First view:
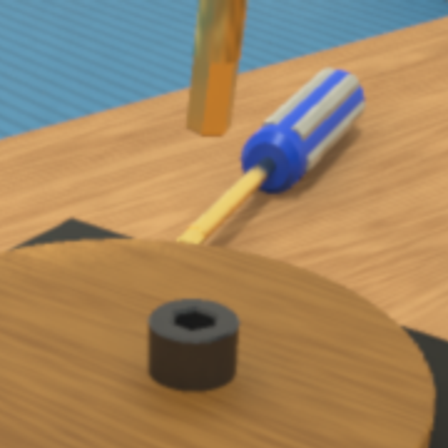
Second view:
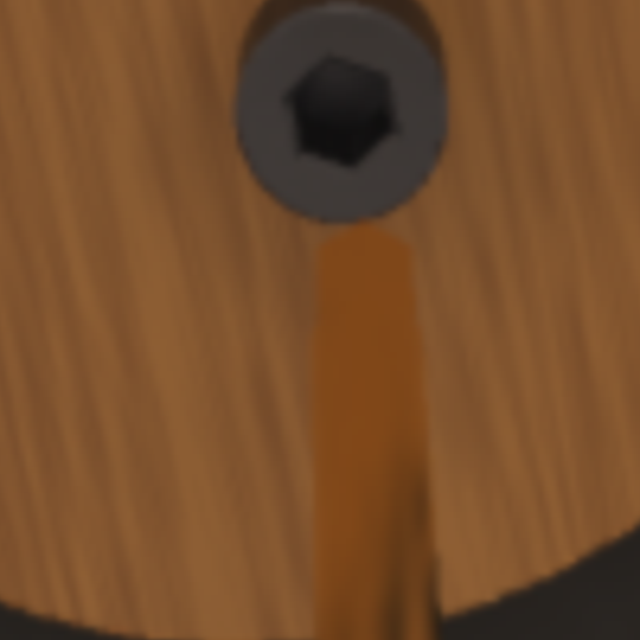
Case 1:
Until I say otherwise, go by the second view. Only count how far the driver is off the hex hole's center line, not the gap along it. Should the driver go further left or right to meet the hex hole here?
left

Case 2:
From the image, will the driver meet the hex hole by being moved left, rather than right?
Yes

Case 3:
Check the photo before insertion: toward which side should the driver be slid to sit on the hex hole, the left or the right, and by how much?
The left, 1.5 mm

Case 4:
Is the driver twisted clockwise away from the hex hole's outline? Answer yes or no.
Yes

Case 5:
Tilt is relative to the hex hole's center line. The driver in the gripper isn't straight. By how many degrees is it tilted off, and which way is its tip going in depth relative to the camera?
5°, tip toward the camera

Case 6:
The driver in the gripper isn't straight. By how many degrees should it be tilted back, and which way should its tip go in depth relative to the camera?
5°, tip away from the camera
